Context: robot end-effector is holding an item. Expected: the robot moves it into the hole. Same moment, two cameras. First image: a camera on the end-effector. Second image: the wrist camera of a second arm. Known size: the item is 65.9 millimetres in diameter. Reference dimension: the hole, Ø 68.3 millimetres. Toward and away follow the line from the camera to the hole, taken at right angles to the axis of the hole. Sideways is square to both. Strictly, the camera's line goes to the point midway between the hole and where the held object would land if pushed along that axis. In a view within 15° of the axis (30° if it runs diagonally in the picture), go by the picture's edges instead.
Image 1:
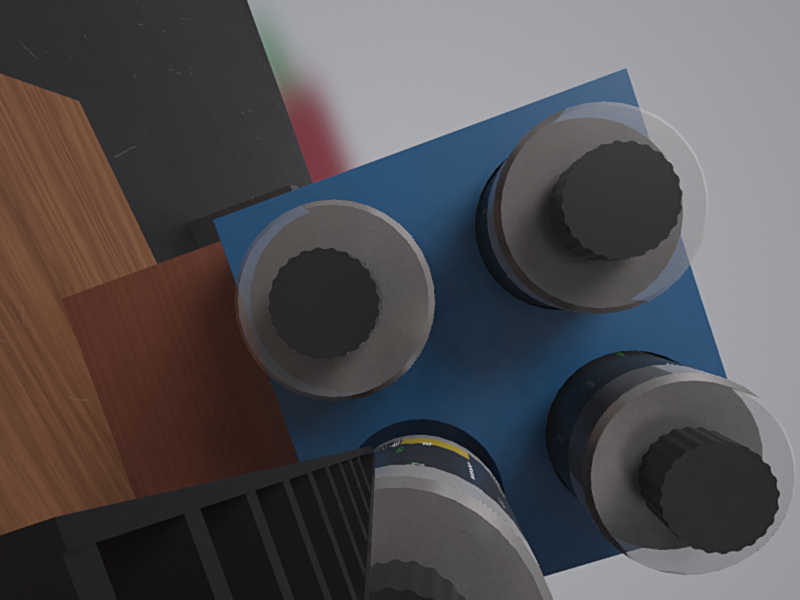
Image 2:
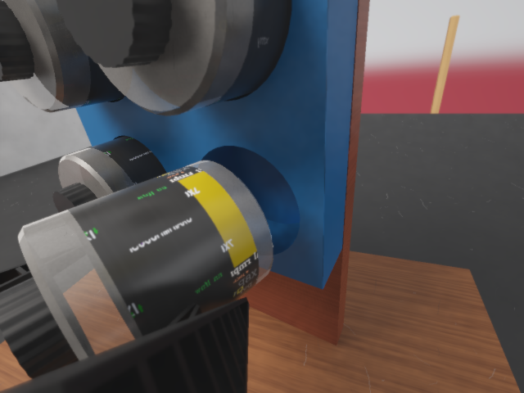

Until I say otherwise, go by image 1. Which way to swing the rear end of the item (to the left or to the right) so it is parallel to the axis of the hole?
right
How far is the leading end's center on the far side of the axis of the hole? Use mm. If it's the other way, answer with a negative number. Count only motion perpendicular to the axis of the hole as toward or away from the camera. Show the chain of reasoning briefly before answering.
Image 1: leading end at (421, 524), hole at (422, 499)
Image 2: leading end at (227, 221), hole at (242, 205)
Let g be the gap along the axis, d the offset away from image 1's camera, and s the offset to the right in image 1
s ≈ -0.2 mm
In image 1 it looks 8.5 mm out along the axis: 0.48 g + 0.88 d = 8.5
In image 2 it looks 10.9 mm out along the axis: 0.74 g - 0.33 d - 0.59 s = 10.9
Solving: g = 15.2 mm, d = 1.4 mm
Answer: 1.4
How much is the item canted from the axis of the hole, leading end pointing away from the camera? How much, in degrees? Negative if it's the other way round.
13
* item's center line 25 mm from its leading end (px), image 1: (417, 552)
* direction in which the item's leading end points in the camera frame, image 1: [0.11, 0.18, 0.98]
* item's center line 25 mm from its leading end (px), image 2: (184, 246)
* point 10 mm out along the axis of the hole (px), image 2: (232, 214)
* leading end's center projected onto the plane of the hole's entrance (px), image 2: (244, 206)
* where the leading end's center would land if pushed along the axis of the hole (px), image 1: (421, 503)
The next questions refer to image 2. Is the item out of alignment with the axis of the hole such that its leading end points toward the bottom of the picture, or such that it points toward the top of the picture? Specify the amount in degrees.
down, 10 degrees
